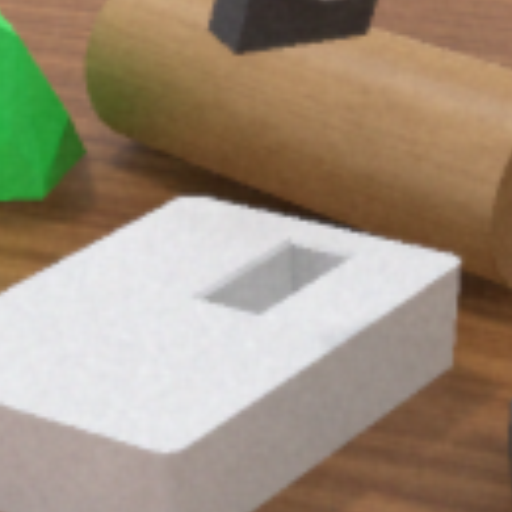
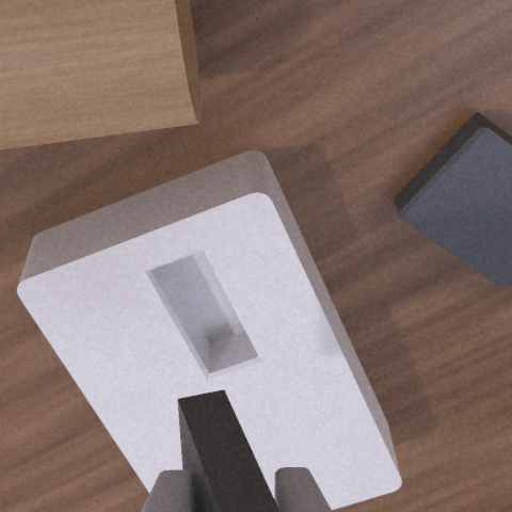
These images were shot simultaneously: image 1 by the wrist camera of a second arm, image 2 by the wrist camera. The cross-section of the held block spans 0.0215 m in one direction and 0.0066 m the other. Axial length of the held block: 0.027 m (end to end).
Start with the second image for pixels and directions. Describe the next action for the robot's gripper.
Tilt the held block's tail end 15° left and 4° away from the camera, pivoting on its leading end. Roll it 22° counterclockwise, as seen from its tail end. Then slide it straight in.
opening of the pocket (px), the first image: (275,274)
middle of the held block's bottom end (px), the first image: (287,36)
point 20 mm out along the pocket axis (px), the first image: (280,134)
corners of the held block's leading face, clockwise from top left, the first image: (214,36), (336,18), (358,36), (235,55)
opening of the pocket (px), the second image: (206,317)
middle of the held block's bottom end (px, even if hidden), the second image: (203,451)
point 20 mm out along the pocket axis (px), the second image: (205,394)
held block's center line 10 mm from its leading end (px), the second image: (221,500)
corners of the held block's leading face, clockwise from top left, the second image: (181,398), (217,391), (223,500), (189,508)
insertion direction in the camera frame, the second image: [0.01, -0.51, 0.86]
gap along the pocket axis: 33.1 mm
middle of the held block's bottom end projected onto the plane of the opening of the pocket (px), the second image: (204,313)
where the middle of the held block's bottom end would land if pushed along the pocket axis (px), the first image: (279,272)
